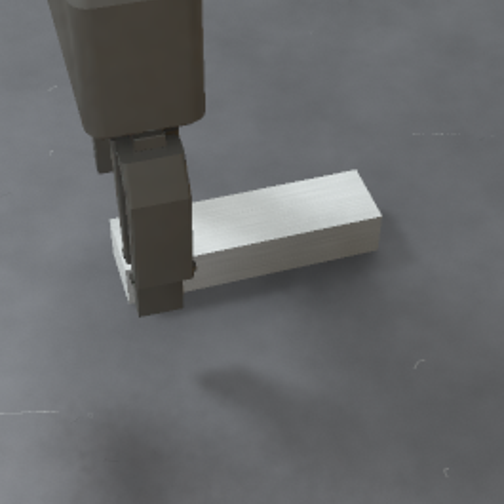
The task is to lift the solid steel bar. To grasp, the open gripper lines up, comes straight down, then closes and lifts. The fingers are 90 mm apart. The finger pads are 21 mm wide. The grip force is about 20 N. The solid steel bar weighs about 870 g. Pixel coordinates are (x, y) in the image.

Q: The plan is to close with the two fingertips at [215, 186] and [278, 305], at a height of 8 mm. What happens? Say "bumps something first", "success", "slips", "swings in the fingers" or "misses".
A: success
